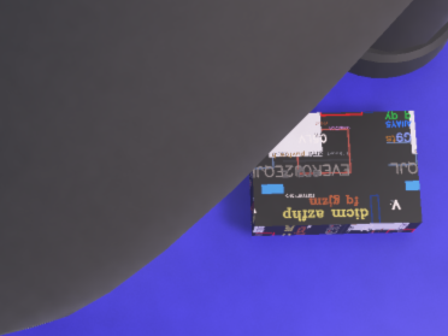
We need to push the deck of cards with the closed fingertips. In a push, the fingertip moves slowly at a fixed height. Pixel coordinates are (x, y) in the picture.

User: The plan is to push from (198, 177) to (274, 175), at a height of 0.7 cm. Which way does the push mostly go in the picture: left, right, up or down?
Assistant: right

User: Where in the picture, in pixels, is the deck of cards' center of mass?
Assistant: (332, 173)

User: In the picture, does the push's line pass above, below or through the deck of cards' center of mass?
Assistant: Through it

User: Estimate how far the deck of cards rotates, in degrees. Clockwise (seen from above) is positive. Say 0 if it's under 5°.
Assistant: 0
